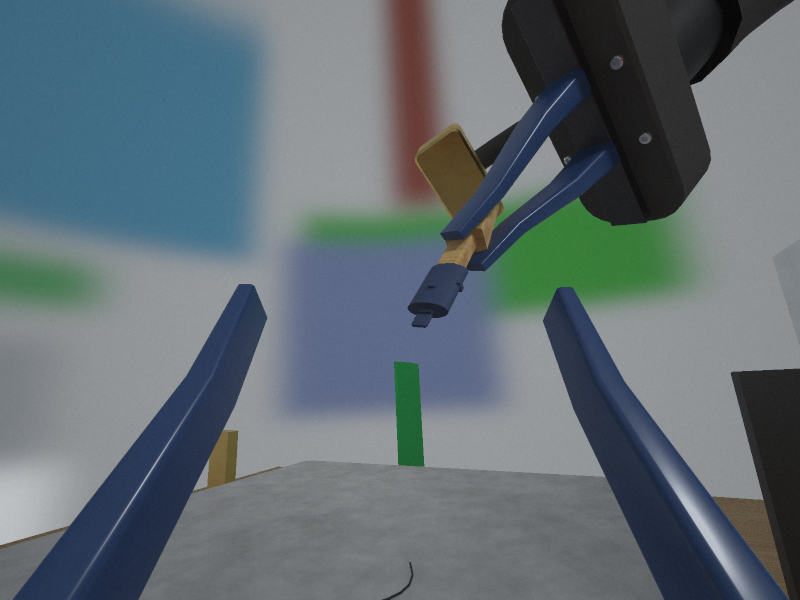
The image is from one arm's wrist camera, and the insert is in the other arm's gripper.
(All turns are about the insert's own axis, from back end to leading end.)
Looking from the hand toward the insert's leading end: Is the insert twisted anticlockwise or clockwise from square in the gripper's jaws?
Anticlockwise
